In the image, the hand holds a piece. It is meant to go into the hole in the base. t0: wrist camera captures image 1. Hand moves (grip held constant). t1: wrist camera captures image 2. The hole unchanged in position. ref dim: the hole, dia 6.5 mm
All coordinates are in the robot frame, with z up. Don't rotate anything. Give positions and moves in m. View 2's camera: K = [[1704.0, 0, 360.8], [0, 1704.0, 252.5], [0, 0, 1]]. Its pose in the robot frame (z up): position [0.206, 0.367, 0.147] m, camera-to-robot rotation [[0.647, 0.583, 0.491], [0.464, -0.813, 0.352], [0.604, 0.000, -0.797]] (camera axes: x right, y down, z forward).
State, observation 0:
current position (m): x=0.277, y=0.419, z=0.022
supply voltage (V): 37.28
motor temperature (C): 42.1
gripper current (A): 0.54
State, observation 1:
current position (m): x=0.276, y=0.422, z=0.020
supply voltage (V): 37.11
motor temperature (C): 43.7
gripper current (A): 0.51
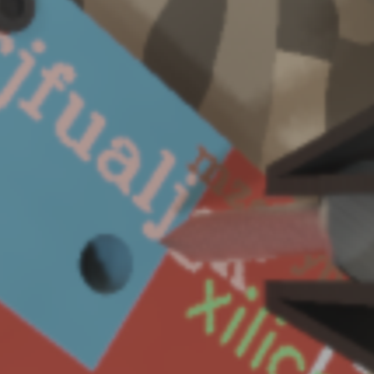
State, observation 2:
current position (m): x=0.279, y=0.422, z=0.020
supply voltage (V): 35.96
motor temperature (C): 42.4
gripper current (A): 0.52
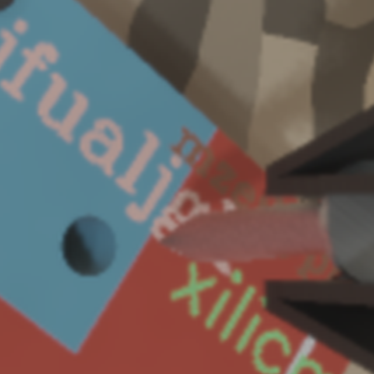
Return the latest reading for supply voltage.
35.96 V
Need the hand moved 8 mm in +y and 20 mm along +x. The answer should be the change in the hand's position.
x=0.020, y=0.008, z=0.000
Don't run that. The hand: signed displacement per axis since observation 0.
x=0.002, y=0.003, z=-0.002
